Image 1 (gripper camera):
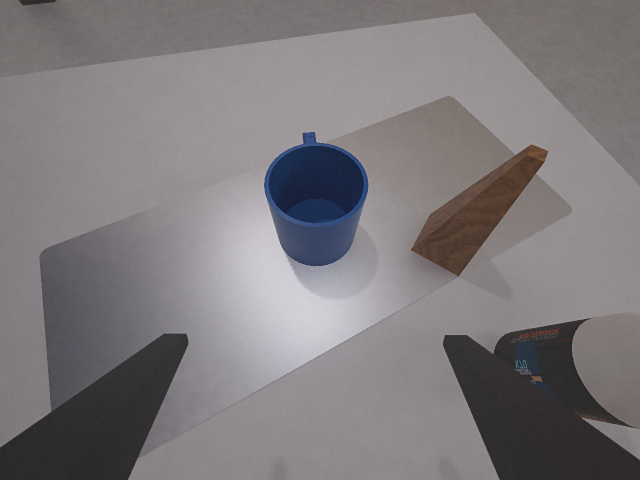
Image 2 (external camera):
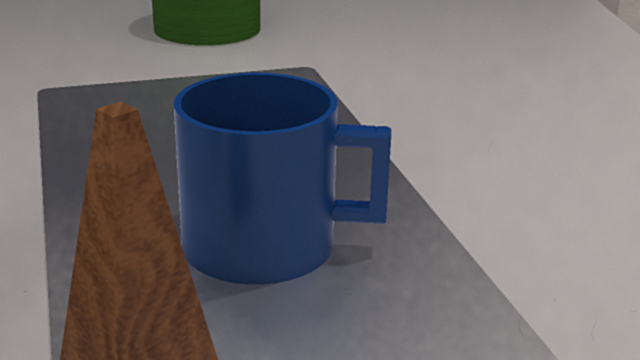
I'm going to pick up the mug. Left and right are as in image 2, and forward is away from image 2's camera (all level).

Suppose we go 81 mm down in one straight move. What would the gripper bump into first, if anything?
Nothing
